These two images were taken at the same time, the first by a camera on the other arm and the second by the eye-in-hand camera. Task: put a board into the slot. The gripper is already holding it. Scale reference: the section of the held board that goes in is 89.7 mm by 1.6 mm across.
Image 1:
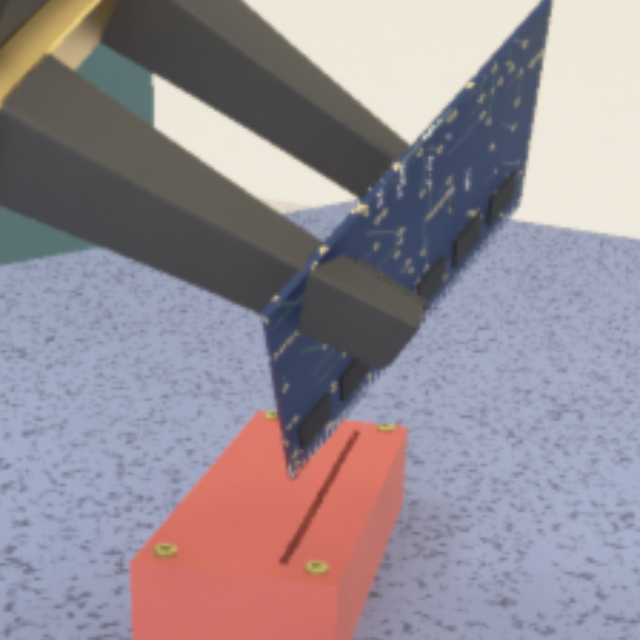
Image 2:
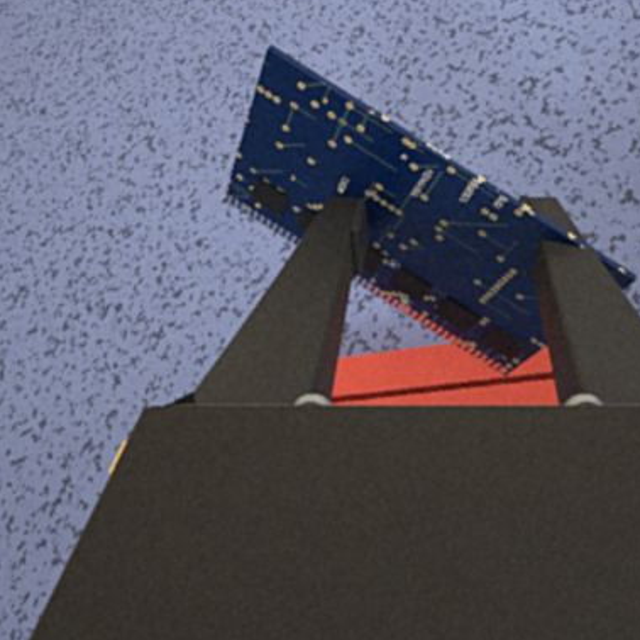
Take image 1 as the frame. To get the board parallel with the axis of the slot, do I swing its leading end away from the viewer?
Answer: No
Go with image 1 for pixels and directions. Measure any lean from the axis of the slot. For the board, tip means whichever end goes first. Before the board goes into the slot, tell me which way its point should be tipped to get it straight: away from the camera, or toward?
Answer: Toward
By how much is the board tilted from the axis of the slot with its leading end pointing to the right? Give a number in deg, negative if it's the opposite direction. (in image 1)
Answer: 2
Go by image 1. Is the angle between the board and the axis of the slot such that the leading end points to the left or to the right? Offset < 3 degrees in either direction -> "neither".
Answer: neither
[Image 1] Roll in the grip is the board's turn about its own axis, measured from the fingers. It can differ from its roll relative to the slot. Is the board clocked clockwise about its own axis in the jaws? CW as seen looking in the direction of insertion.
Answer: Yes
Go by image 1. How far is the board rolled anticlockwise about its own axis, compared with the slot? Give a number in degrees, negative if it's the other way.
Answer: -25
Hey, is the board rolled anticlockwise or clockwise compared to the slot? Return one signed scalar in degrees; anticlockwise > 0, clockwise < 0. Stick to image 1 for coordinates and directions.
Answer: -25
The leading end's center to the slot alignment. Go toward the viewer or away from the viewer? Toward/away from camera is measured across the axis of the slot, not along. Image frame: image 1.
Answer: Away
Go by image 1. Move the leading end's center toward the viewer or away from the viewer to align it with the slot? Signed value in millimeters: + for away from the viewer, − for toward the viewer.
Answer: 3
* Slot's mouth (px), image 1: x=325, y=487
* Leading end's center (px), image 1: x=410, y=334
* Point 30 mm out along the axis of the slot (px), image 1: x=330, y=365
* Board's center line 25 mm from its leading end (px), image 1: x=413, y=266
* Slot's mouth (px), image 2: x=418, y=390
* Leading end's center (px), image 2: x=365, y=286
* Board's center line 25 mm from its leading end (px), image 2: x=396, y=243
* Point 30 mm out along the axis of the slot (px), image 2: x=377, y=363
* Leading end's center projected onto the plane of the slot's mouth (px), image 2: x=419, y=331
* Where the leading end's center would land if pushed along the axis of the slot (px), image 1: x=399, y=495
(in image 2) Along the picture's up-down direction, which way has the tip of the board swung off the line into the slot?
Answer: Downward
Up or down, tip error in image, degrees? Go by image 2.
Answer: Down 4°
